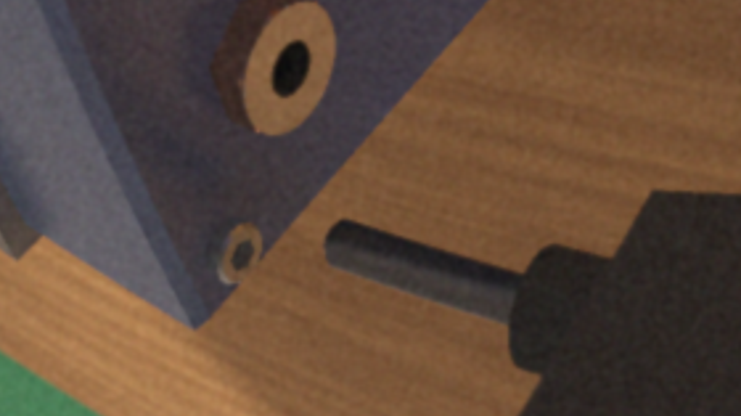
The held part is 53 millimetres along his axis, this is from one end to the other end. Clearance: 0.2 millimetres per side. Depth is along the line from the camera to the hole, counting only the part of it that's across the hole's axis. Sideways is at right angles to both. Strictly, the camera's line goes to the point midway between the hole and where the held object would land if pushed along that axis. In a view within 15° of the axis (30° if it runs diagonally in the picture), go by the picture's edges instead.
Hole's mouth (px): (290, 68)
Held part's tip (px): (334, 240)
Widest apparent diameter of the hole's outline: 61 px
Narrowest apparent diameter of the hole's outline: 35 px
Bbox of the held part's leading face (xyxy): [323, 223, 344, 258]
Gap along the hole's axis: 3.4 mm
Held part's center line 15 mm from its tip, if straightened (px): (499, 316)
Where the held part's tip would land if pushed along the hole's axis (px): (300, 224)
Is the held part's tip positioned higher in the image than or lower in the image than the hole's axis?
Lower
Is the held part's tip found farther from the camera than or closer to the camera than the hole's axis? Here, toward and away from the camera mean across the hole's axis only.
Farther
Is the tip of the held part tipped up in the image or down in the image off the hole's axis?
Down
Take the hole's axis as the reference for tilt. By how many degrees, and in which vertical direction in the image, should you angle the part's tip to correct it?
6° up
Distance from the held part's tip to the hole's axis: 14.1 mm
